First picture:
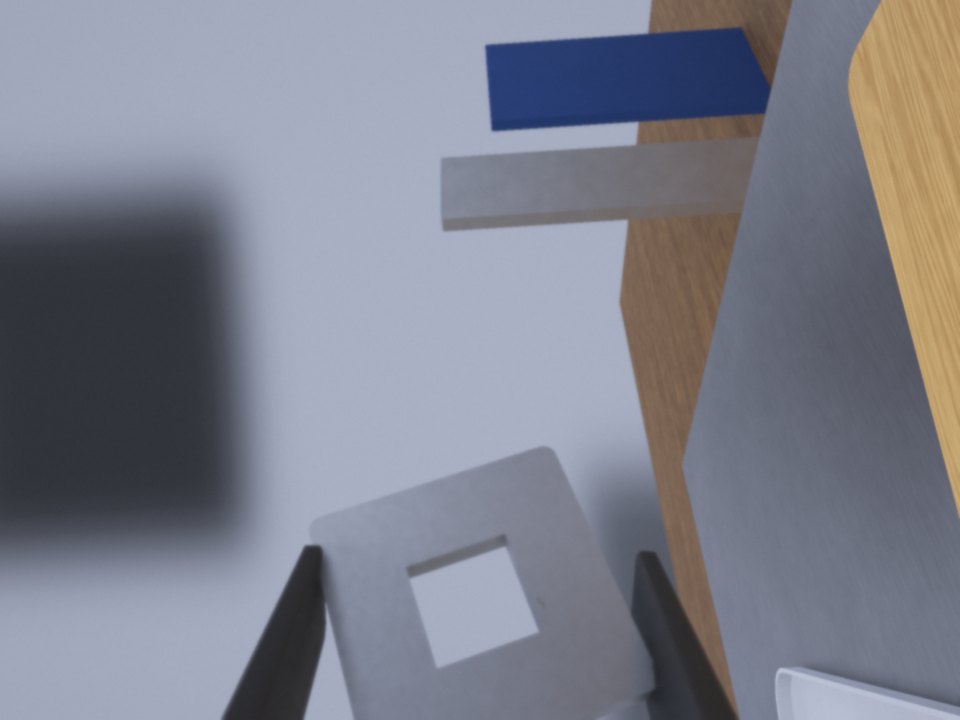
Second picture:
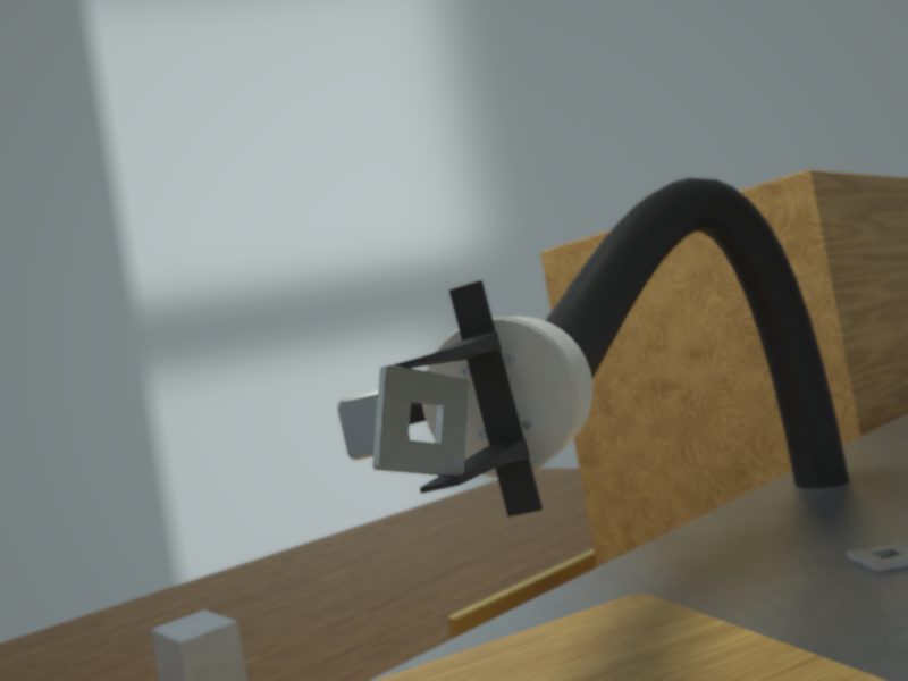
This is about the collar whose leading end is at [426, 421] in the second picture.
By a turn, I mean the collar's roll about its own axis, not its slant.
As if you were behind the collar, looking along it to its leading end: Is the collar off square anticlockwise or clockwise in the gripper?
anticlockwise

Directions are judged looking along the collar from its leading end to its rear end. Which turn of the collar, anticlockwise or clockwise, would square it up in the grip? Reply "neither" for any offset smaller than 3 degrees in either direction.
anticlockwise
